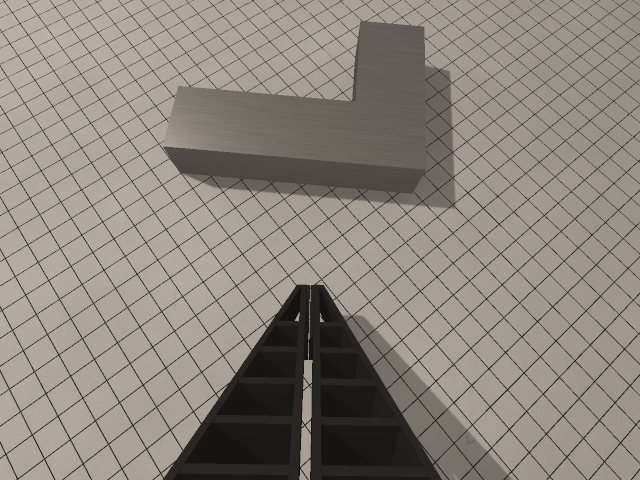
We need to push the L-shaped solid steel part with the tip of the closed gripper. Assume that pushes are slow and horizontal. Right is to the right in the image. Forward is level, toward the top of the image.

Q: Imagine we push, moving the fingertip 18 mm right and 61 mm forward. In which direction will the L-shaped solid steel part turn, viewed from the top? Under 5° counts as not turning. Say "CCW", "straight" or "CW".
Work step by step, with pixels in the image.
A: The push goes from (310, 295) to (359, 135).
In the image, it goes mostly up.
The center of mass is at (326, 121). Projected to the push's height, it's at (327, 113).
The push's line passes right of the center of mass.
Pushing up, right of the center of mass, turns it counterclockwise.
Answer: CCW
